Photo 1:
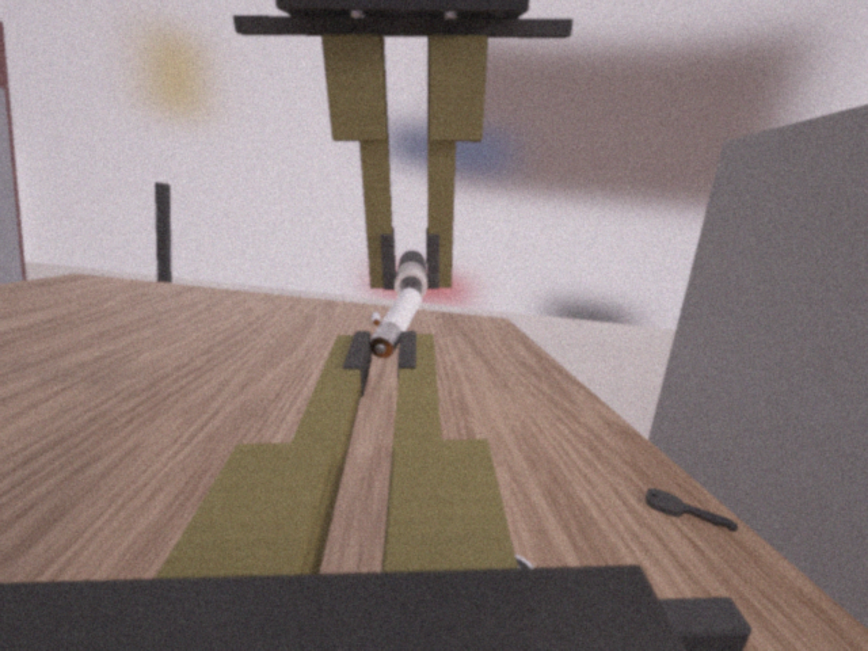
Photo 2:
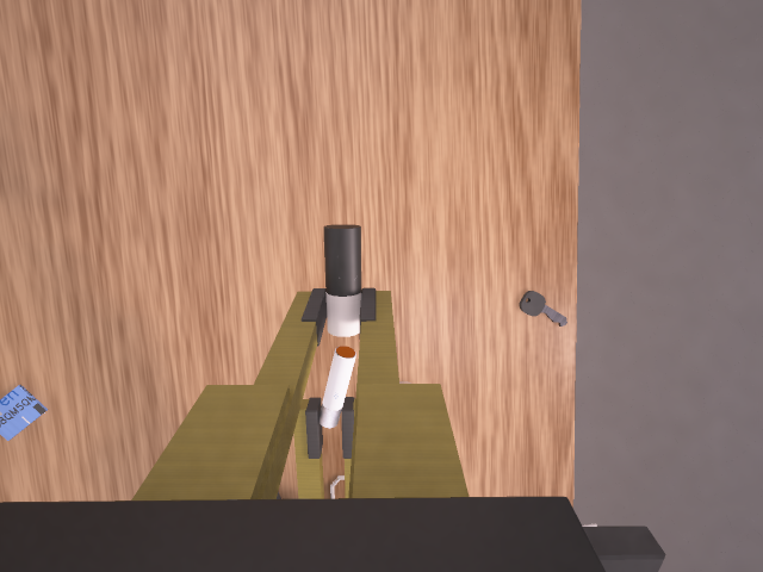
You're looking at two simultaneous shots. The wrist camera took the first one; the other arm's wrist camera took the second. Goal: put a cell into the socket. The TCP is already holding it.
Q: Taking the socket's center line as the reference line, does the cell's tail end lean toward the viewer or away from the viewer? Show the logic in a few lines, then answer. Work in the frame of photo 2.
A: Tip at (345, 351)
30 mm back along its center line: (333, 400)
If it were straight, that would be at (347, 406)
The difference has a component of 5.1 px away from the viewer
At about 1.14 px/mm, that's 5.1 / 1.14 = 4.5 mm
Its tail end leans asin(4.5 / 30) = 9° that way, so its tip points toward the viewer
So: Away
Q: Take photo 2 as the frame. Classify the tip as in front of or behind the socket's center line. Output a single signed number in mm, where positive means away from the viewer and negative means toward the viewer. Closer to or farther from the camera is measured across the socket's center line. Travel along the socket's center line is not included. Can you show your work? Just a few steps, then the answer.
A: Photo 2: tip at (345, 351), socket at (344, 330)
Photo 1: tip at (410, 298), socket at (410, 287)
Let g be the gap along the axis, d the offset away from photo 2's camera, and s the offset to the right in photo 2
s ≈ 0.2 mm
In photo 2 it looks 10.2 mm out along the axis: 0.92 g - 0.38 d = 10.2
In photo 1 it looks 5.2 mm out along the axis: 0.3 g + 0.95 d + 0.01 s = 5.2
Solving: g = 11.8 mm, d = 1.7 mm
So: 1.7
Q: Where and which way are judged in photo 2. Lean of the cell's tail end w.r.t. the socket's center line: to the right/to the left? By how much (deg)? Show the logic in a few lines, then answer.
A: Tip at (345, 351)
30 mm back along its center line: (333, 400)
If it were straight, that would be at (347, 406)
The difference has a component of 13.7 px to the left
At about 2.0 px/mm, that's 13.7 / 2.0 = 6.8 mm
Its tail end leans asin(6.8 / 30) = 13° that way, so its tip points to the right
So: 13° left
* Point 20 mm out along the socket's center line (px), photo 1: (409, 300)
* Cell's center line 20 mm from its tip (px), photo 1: (398, 318)
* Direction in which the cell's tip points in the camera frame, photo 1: [0.21, -0.49, 0.85]
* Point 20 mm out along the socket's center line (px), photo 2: (345, 369)
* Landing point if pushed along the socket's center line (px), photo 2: (345, 328)
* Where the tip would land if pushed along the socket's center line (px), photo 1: (410, 290)
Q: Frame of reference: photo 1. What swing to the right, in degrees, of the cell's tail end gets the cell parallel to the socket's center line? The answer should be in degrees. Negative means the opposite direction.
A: 13
